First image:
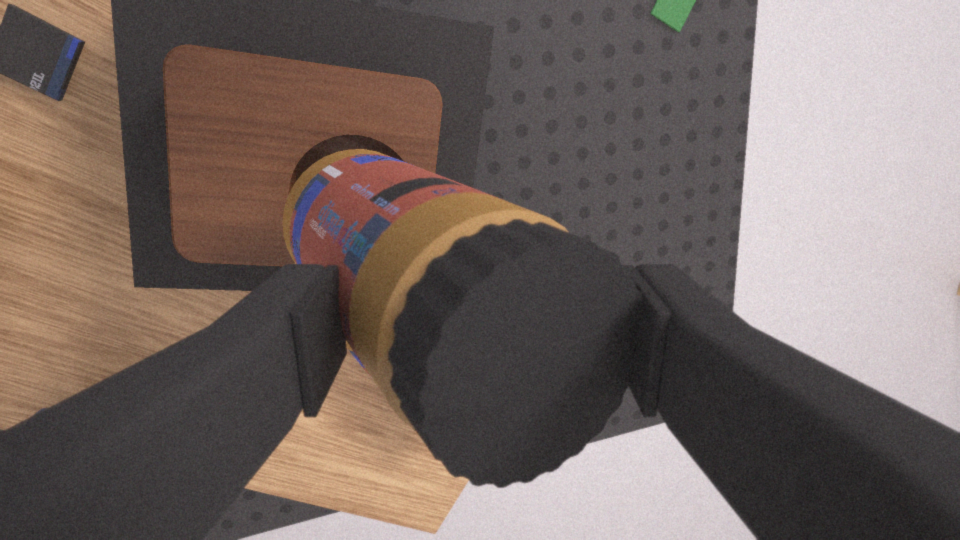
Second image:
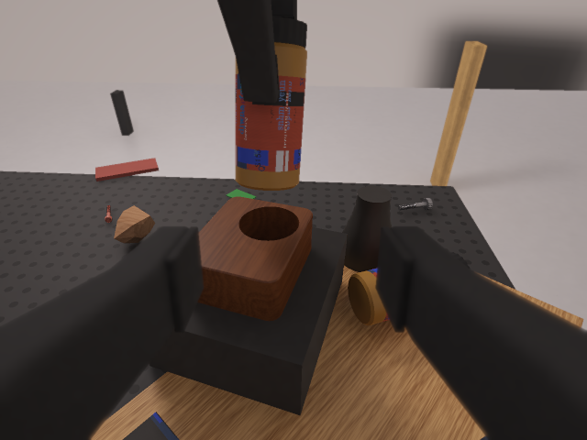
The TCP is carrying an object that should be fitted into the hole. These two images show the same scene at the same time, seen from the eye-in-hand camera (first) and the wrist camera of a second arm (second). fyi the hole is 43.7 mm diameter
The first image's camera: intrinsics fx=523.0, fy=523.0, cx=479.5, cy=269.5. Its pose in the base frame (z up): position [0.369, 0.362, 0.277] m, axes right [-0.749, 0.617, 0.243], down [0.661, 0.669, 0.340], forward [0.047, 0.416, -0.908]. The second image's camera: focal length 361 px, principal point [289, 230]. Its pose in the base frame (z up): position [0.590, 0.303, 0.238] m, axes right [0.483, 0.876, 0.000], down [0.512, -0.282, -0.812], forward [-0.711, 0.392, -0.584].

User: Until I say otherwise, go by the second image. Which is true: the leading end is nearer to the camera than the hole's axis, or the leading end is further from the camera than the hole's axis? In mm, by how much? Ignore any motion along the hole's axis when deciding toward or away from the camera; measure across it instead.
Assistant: 0 mm

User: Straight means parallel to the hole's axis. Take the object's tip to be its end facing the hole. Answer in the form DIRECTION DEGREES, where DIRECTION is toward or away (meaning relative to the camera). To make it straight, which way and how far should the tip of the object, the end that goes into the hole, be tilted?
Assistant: away 15

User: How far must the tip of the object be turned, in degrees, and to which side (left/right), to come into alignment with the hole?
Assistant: 4 degrees, right

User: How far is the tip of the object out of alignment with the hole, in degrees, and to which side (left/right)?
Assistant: 4 degrees, left
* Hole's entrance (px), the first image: [354, 198]
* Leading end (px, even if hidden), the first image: [356, 221]
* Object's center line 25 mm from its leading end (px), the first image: [385, 244]
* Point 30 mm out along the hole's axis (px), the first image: [356, 219]
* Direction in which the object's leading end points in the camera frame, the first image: [-0.49, -0.31, 0.82]
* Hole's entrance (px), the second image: [269, 222]
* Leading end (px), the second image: [267, 183]
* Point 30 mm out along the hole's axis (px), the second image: [267, 185]
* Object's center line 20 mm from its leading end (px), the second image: [268, 153]
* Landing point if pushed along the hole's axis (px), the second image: [269, 222]
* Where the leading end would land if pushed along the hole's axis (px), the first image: [354, 198]
